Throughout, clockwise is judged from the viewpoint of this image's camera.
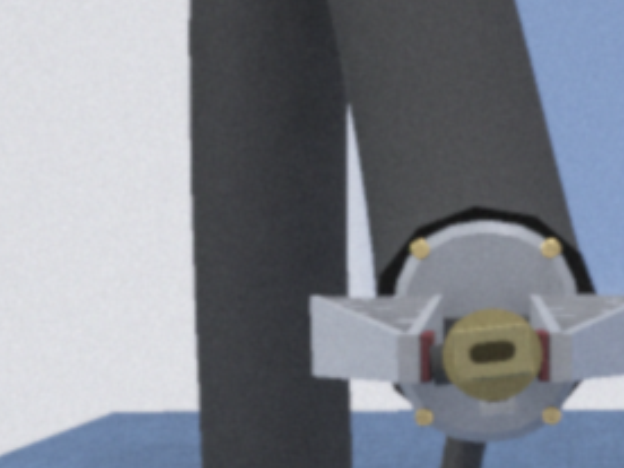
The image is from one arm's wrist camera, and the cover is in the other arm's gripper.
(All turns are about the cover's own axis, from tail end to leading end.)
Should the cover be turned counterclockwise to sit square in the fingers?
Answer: No

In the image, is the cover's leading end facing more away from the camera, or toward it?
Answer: Toward
